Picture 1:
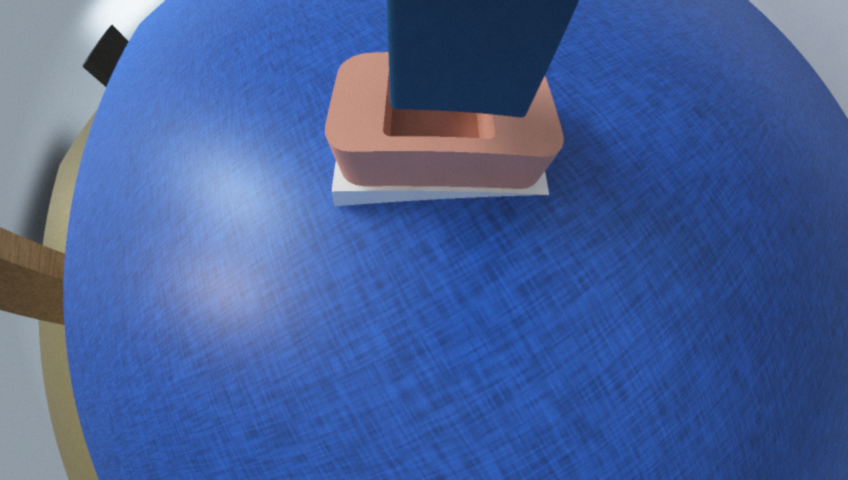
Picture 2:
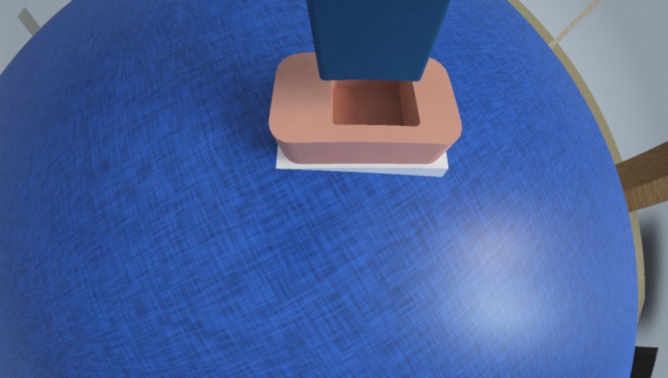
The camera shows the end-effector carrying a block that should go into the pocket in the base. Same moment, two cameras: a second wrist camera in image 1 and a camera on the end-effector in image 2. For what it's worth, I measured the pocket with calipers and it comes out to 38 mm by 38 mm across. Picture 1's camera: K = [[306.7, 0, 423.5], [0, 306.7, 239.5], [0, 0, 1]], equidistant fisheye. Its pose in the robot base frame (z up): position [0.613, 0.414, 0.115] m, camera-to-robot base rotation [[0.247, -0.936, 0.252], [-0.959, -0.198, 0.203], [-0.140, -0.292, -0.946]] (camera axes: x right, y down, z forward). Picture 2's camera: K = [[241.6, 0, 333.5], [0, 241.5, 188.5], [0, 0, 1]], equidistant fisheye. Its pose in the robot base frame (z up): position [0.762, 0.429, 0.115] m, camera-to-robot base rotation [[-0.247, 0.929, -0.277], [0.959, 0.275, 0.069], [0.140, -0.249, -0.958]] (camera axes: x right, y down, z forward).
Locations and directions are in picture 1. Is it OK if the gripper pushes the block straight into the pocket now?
Not yet. Tilt the block's tail end 2 degrees closer to the camera, pivoting on its leading end. Move the block 5 mm left and 7 mm farther from the camera. Then push it straight in.
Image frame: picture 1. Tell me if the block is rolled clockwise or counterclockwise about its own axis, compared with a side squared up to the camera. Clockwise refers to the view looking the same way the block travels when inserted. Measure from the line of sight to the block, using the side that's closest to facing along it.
counterclockwise
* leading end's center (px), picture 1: (456, 68)
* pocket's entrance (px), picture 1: (438, 96)
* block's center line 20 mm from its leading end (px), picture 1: (466, 13)
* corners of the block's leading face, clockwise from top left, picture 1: (397, 33), (505, 42), (527, 119), (389, 109)
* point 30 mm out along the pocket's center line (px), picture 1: (444, 29)
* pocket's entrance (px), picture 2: (373, 89)
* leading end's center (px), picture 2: (367, 45)
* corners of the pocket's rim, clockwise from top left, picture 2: (331, 59), (407, 62), (420, 126), (331, 125)
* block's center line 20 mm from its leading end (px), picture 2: (370, 5)
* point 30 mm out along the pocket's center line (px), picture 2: (383, 38)
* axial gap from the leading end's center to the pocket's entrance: 20 mm
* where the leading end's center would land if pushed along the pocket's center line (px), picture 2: (364, 76)
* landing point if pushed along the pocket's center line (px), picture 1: (450, 111)
